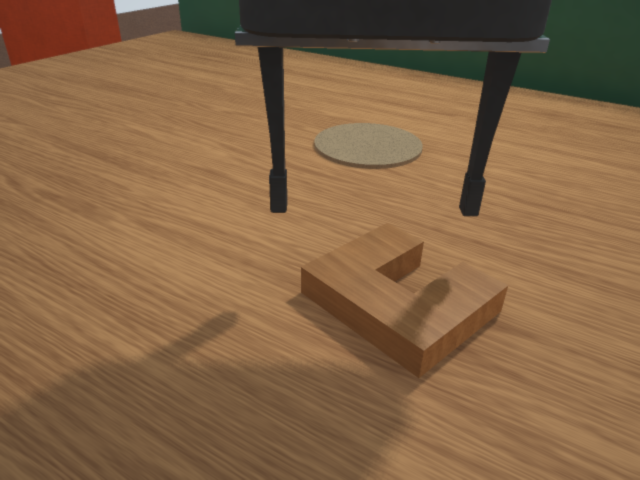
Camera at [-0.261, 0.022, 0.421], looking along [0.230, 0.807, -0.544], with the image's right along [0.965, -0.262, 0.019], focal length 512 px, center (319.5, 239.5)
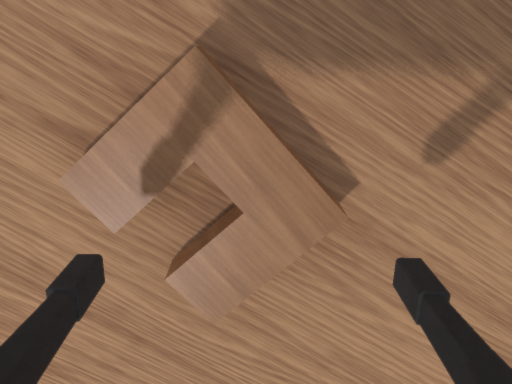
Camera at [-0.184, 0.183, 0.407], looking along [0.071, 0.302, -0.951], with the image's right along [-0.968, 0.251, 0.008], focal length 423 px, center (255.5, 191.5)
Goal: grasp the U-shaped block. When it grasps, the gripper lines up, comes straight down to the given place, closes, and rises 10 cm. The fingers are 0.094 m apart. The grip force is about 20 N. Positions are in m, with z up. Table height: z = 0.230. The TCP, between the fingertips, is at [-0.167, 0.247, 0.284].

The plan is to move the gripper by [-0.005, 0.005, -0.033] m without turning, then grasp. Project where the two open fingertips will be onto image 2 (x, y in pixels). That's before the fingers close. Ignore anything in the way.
[147, 236] and [381, 239]

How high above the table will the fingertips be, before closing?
0.021 m

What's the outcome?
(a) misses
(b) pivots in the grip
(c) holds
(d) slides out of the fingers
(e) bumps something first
a
